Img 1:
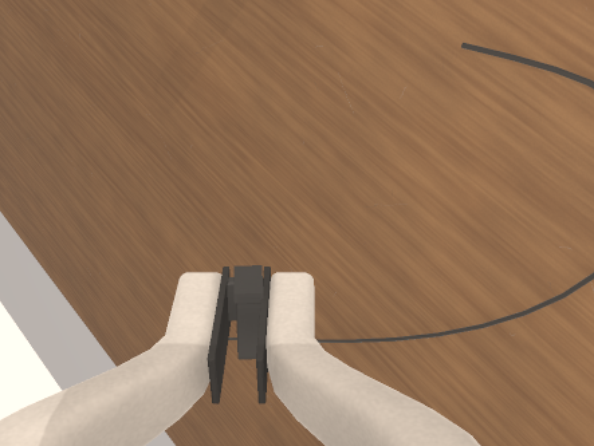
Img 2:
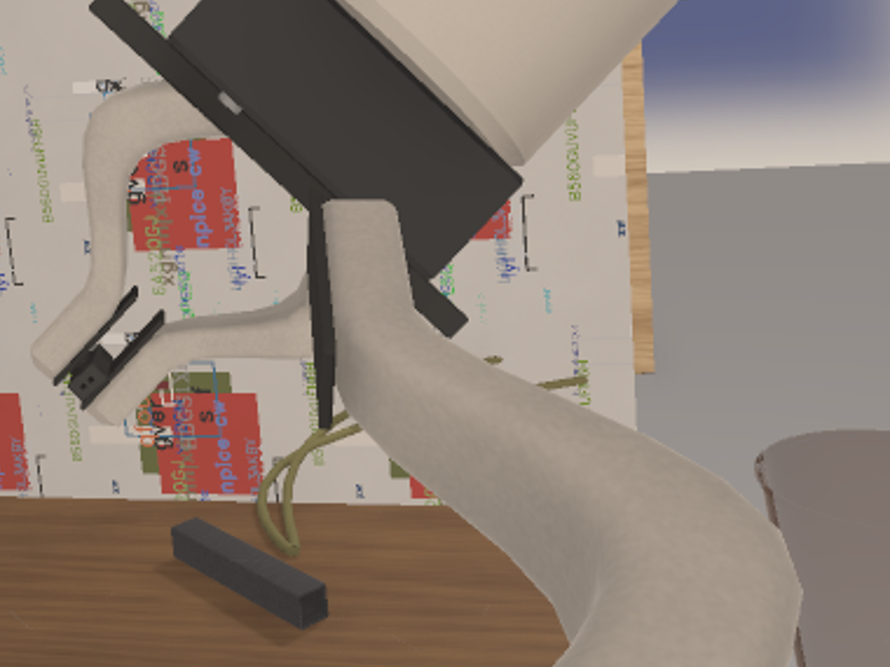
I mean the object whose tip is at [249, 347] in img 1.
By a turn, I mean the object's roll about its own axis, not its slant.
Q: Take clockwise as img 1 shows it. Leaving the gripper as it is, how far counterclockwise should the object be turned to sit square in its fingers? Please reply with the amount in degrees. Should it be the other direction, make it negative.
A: -5
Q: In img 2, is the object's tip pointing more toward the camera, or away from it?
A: toward
